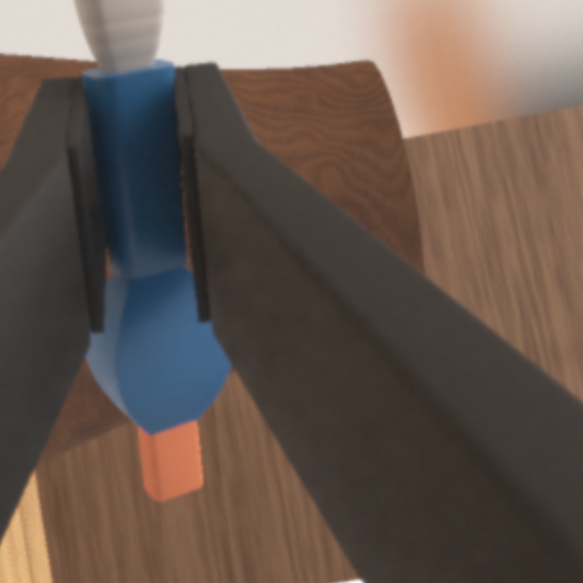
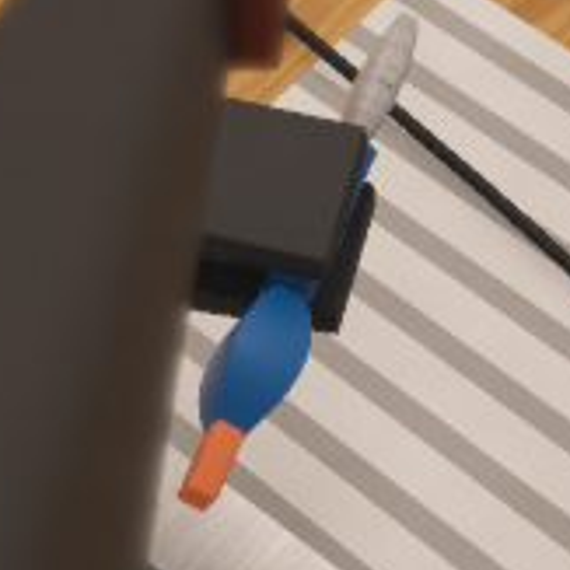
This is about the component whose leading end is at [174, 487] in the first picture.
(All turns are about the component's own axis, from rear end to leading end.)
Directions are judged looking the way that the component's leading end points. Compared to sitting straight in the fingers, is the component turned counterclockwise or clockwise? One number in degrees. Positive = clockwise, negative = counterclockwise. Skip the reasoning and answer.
-25
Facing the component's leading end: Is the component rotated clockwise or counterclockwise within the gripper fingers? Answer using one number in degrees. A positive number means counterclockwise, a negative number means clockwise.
-25
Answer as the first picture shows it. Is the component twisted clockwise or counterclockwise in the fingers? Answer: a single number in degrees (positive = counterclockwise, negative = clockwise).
25
